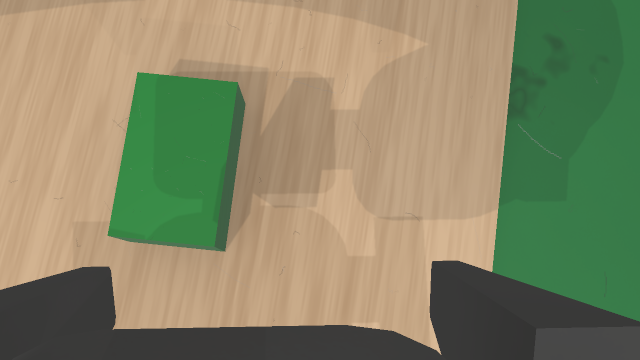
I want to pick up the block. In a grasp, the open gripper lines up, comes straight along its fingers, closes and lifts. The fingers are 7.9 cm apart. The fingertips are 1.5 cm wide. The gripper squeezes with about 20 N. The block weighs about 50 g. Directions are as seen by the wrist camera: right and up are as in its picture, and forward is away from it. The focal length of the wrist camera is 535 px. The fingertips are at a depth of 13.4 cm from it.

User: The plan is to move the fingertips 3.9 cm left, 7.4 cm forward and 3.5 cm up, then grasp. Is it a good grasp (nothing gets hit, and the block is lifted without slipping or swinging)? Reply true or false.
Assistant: true

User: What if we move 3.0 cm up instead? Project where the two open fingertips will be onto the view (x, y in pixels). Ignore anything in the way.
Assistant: [113, 171] and [430, 166]

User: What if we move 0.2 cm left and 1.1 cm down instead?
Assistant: [107, 337] and [424, 331]
